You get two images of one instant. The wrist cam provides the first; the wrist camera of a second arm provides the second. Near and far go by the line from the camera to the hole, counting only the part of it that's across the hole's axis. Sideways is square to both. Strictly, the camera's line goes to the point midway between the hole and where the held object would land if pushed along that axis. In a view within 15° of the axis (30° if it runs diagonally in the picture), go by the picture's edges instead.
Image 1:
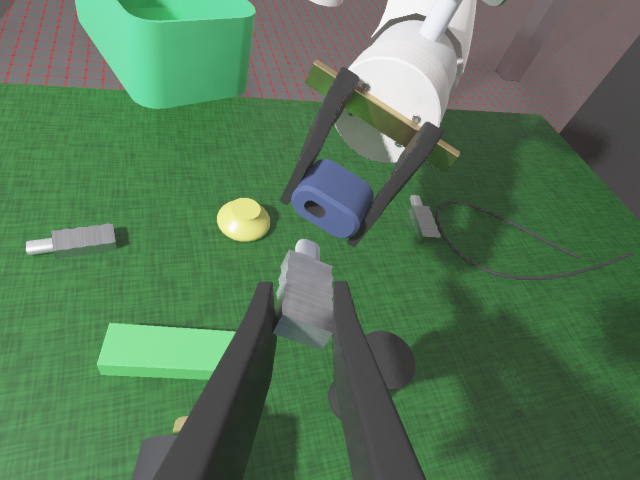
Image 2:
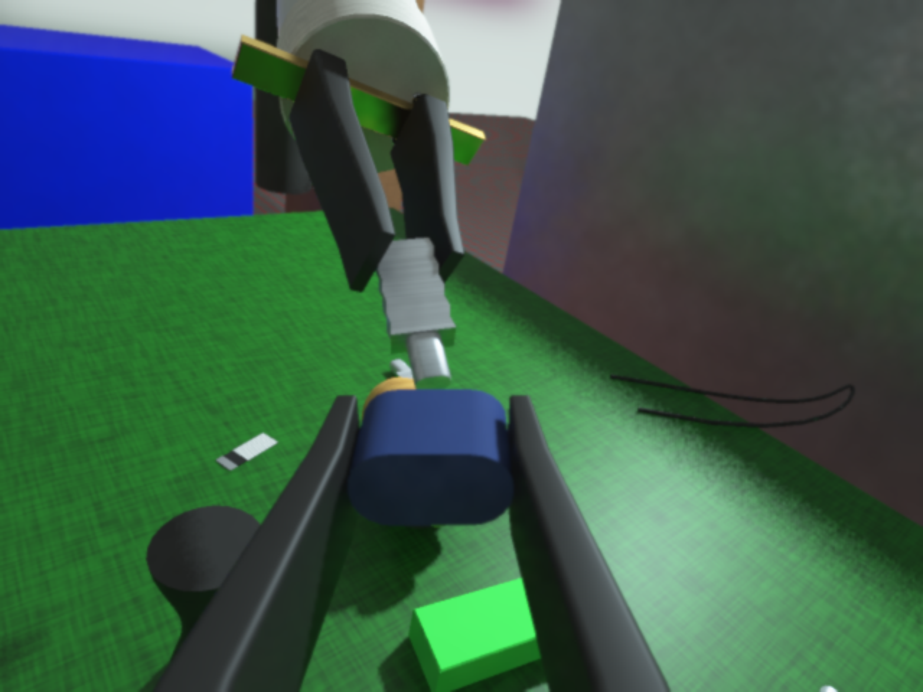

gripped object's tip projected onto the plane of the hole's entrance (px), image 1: (323, 219)
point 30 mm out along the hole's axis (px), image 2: (456, 350)
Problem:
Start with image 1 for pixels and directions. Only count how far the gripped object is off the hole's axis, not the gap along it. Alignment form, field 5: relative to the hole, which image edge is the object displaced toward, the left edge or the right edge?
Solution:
Right edge
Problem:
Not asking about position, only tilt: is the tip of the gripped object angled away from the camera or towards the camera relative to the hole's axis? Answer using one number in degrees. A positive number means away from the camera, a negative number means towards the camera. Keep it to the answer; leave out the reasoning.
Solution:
22
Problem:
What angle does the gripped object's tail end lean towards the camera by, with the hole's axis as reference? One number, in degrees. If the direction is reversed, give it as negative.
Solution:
22
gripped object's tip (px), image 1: (307, 247)
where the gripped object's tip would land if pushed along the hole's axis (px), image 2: (430, 427)
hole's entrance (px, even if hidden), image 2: (454, 418)
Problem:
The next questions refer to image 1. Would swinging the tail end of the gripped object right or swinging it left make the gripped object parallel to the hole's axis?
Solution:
left
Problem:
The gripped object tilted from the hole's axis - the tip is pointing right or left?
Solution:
left
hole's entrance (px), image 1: (314, 209)
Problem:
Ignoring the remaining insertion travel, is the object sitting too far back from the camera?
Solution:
Yes.
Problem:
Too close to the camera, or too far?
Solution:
Too far.
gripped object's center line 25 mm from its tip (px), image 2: (416, 311)
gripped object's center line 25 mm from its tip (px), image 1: (305, 283)
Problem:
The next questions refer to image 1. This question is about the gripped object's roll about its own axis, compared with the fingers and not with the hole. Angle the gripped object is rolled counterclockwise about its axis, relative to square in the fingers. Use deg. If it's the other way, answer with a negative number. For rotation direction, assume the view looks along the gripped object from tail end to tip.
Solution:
-25
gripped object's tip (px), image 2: (433, 383)
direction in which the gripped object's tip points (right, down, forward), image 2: [0.22, 0.77, -0.60]
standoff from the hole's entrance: 17.9 mm
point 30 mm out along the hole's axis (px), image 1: (284, 256)
